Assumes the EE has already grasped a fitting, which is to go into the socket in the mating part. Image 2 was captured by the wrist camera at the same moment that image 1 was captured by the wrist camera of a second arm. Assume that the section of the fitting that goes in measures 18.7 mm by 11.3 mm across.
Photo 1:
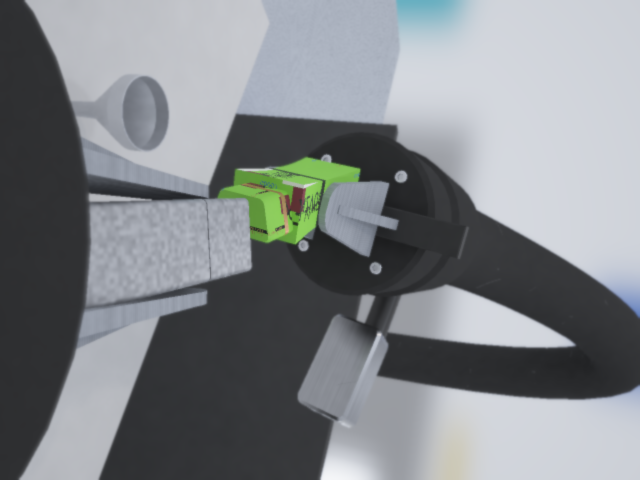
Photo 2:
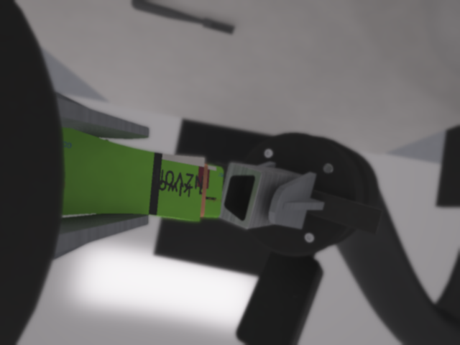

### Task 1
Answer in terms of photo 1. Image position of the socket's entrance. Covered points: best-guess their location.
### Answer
[208, 234]
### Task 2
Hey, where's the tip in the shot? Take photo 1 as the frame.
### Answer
[239, 214]
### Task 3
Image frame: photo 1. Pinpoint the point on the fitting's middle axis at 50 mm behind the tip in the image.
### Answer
[315, 189]
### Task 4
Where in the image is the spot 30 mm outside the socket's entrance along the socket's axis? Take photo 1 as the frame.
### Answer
[274, 226]
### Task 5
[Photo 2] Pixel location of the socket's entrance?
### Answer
[238, 194]
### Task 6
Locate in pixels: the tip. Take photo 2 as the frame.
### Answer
[211, 192]
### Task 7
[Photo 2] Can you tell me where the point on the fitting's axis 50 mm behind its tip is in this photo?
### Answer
[85, 176]
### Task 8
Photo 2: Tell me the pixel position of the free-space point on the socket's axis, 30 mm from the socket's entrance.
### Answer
[190, 195]
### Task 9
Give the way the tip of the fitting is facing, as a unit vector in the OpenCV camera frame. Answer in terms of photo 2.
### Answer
[0.64, 0.13, 0.76]
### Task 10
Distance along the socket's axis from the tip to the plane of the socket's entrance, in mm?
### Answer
12.9 mm
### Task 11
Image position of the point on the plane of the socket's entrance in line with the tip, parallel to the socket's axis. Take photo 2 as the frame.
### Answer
[230, 192]
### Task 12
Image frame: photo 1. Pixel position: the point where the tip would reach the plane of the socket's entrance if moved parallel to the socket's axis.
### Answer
[207, 216]
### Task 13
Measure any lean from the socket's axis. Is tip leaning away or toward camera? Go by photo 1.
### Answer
toward
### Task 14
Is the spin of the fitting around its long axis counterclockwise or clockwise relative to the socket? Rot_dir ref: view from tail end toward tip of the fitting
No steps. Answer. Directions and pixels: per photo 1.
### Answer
counterclockwise
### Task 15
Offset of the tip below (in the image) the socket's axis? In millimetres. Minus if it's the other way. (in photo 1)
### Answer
-4.1
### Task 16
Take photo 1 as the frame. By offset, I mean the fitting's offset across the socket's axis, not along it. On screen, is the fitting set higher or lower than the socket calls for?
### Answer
higher
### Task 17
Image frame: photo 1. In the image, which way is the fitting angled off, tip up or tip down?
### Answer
Tip down
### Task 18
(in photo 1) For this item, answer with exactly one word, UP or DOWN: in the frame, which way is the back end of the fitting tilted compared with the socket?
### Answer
UP
